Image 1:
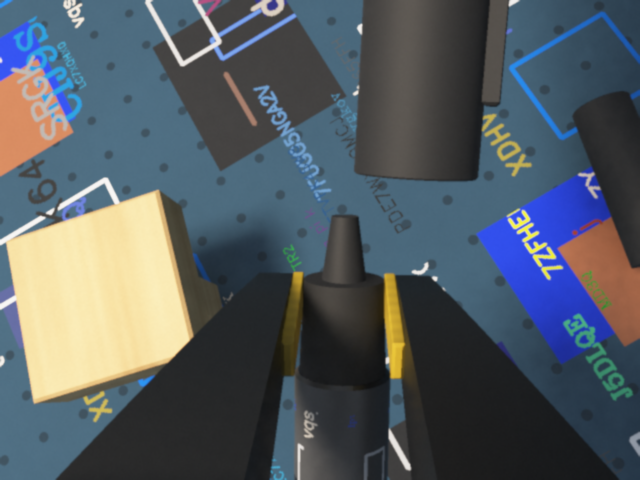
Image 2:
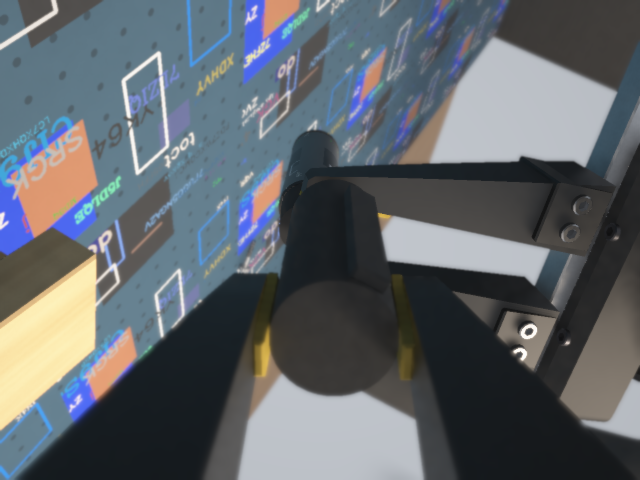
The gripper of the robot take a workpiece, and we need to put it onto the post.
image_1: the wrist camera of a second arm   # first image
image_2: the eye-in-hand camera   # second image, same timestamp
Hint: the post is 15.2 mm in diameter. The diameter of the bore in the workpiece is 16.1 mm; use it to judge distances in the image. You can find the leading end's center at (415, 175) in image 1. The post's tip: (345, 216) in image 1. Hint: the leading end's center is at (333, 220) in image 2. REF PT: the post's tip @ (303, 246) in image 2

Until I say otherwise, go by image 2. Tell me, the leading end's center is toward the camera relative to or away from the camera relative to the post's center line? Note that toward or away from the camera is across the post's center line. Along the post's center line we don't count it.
Toward

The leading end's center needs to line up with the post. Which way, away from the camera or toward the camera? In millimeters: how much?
Away, 10 mm

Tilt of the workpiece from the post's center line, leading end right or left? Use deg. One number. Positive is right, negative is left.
0

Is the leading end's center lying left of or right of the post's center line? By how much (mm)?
Right, 7 mm

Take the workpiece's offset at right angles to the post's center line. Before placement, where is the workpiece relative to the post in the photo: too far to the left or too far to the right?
It's too far to the right.

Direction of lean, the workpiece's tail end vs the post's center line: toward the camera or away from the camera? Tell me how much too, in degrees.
Toward, 2 degrees

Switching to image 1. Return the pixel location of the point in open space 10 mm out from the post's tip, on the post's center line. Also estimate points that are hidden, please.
(346, 156)

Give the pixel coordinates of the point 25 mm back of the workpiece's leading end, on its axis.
(426, 11)

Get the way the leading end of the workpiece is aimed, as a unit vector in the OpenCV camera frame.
[-0.05, 0.98, 0.17]

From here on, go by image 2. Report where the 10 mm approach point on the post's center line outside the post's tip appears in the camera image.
(300, 262)

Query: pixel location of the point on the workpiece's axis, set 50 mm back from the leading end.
(334, 321)

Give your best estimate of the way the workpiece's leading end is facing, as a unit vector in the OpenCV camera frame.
[0.02, -0.35, 0.94]

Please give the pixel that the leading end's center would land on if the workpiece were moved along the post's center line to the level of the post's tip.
(334, 209)

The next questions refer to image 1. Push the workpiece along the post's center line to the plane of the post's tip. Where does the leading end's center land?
(413, 220)

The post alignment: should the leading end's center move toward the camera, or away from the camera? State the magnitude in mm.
Away, 4 mm
